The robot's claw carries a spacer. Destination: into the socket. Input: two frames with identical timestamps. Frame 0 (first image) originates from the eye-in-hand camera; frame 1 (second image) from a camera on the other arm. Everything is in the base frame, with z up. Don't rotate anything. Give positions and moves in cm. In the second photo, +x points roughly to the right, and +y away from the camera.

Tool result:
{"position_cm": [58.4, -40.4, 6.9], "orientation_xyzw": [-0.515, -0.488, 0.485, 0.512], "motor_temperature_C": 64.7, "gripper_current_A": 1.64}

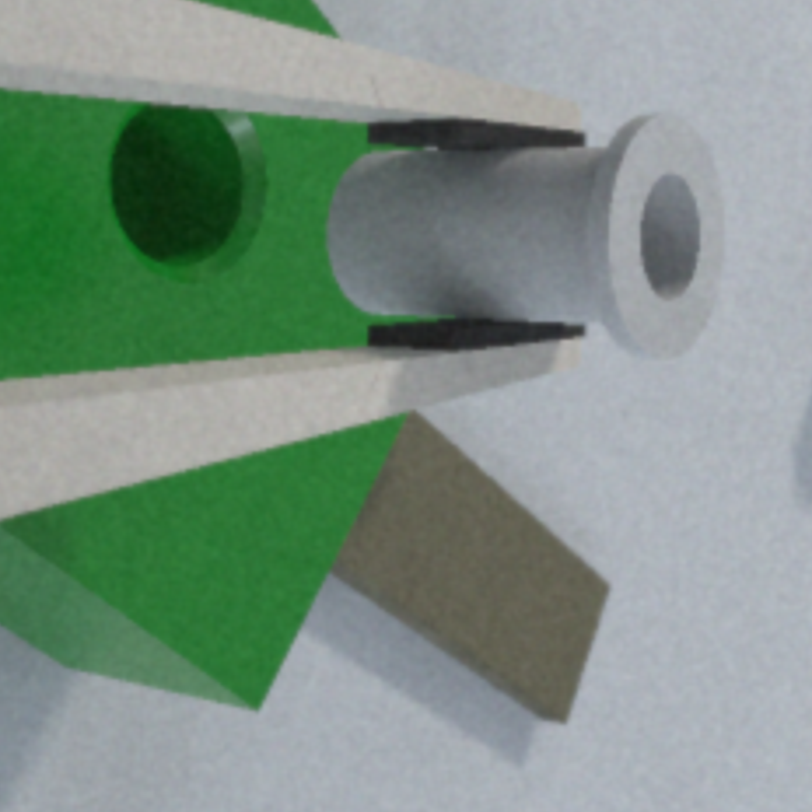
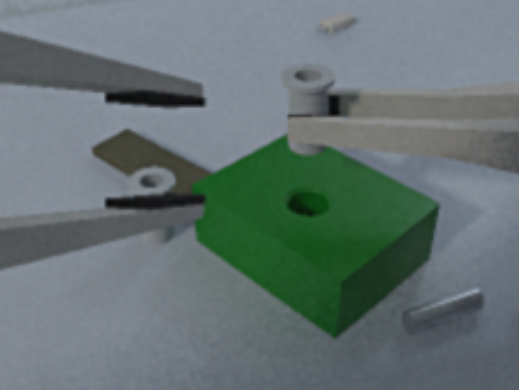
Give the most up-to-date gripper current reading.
1.64 A
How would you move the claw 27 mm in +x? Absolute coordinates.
[61.1, -40.4, 6.9]
